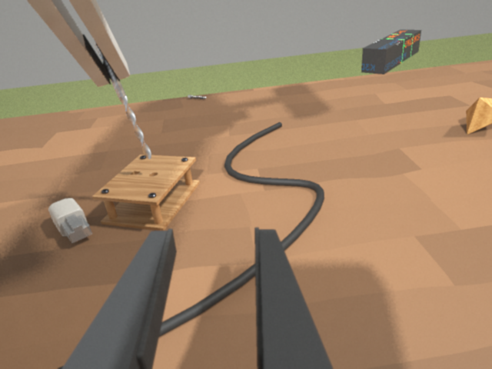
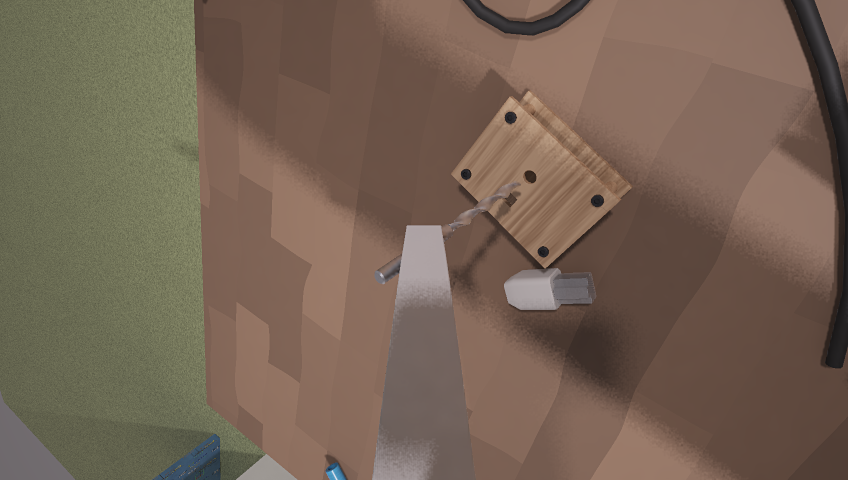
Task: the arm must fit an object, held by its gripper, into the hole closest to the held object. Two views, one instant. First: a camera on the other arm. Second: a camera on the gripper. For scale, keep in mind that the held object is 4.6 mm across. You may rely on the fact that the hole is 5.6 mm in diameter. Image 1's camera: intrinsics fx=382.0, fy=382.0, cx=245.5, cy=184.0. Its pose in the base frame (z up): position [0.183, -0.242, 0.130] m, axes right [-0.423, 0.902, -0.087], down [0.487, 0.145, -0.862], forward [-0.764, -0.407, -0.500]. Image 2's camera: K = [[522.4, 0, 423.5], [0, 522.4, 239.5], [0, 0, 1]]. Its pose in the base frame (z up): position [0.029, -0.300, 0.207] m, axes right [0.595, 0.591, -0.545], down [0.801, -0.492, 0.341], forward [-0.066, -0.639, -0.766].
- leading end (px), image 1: [149, 158]
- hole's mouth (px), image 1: [153, 174]
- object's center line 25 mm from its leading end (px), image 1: [132, 120]
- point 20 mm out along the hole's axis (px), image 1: [146, 145]
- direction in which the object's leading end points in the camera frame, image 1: [0.30, 0.87, 0.39]
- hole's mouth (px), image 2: [529, 177]
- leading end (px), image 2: [516, 184]
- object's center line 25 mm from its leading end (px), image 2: [475, 211]
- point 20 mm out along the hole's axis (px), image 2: [508, 191]
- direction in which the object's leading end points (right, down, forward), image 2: [0.67, -0.45, 0.59]
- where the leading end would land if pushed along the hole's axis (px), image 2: [527, 176]
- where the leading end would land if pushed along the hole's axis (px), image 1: [153, 173]

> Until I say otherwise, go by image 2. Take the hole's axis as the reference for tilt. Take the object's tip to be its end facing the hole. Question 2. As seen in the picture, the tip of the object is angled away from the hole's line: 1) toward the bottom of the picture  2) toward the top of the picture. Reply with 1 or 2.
2

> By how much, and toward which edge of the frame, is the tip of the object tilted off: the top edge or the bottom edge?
10° toward the top edge

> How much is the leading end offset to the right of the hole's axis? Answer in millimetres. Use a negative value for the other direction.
-0.9

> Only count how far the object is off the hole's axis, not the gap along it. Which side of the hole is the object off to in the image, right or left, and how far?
Left, 0.9 mm

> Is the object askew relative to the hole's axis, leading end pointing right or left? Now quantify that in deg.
10 deg right

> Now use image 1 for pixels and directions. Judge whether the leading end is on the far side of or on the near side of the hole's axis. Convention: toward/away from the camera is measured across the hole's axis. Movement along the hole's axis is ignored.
far side

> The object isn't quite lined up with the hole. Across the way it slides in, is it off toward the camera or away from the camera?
away
